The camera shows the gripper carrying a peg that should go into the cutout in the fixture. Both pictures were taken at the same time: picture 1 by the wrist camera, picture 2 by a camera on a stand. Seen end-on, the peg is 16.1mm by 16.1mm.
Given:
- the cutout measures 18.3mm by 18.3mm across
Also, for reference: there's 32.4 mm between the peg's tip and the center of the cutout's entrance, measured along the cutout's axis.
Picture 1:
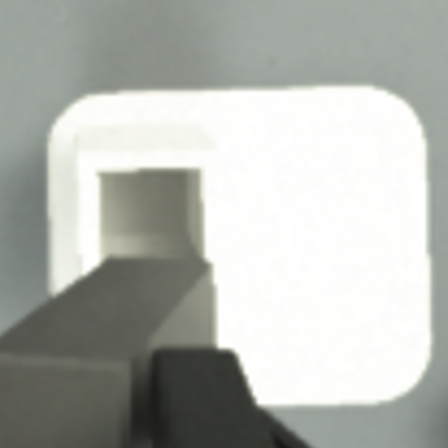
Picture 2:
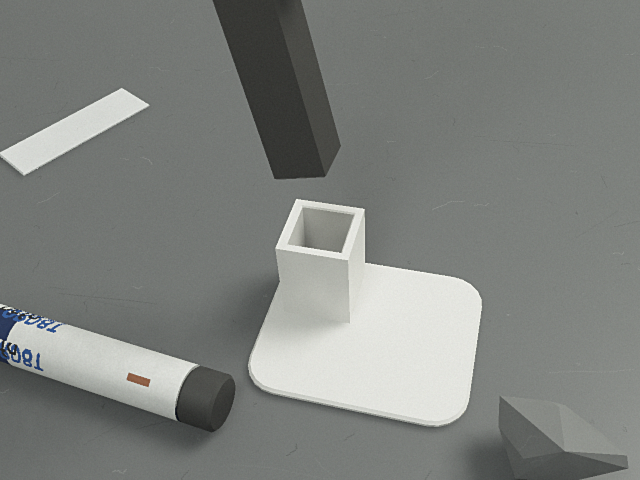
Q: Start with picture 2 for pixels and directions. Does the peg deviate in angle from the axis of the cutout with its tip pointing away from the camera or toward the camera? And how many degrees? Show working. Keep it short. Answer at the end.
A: If it were straight, the peg would be seen about 51° from end-on
It's seen about 61° from end-on
Its tail end leans 61 - 51 = 10° away from the camera, so its tip points toward the camera
Final answer: 10° toward
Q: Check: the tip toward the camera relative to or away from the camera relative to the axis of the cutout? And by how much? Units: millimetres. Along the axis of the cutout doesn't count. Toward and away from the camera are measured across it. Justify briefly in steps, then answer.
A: Picture 2: tip at [308, 164], cutout at [321, 228]
Picture 1: tip at [163, 311], cutout at [151, 221]
Let g be the gap along the axis, d the offset away from picture 2's camera, and s the offset to the right in picture 2
s ≈ -2.3 mm
In picture 2 it looks 19.0 mm out along the axis: 0.71 g + 0.7 d = 19.0
In picture 1 it looks 13.1 mm out along the axis: 0.23 g - 0.97 d - 0.06 s = 13.1
Solving: g = 32.4 mm, d = -5.7 mm
Final answer: 5.7 mm toward
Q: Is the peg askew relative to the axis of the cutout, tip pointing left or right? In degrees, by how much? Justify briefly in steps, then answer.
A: Tip at [308, 164]
30 mm back along its center line: [280, 71]
If it were straight, that would be at [302, 77]
The difference has a component of 21.7 px left
At about 3.72 px/mm, that's 21.7 / 3.72 = 5.8 mm
Its tail end leans asin(5.8 / 30) = 11° that way, so its tip points right
Final answer: 11° right
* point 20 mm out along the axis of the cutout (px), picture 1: [159, 249]
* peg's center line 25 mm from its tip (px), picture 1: [131, 346]
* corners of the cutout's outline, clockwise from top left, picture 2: [302, 206], [354, 213], [341, 252], [286, 243]
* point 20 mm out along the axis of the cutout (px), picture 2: [317, 183]
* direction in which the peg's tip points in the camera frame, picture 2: [0.25, 0.78, 0.57]
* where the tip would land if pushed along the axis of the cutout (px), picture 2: [314, 241]
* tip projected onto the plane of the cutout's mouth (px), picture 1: [149, 257]
